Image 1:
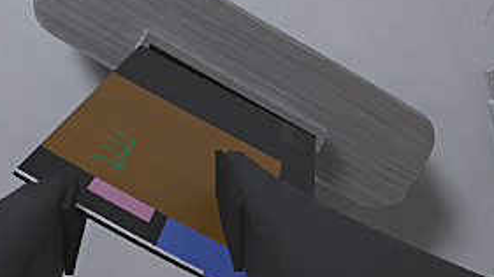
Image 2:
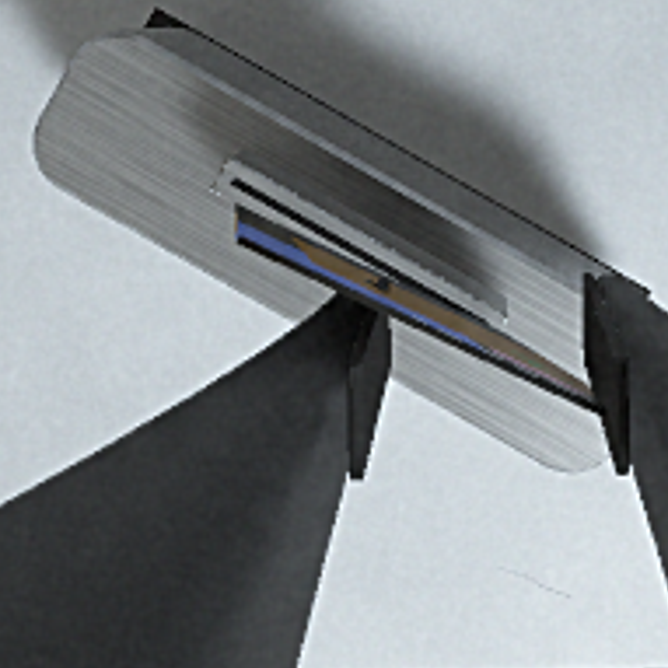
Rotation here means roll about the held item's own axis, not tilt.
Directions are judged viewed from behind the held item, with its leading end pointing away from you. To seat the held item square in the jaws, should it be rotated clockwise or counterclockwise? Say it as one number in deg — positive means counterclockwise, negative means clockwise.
27
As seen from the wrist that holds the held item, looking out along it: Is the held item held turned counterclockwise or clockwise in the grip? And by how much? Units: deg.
Clockwise, 27 deg
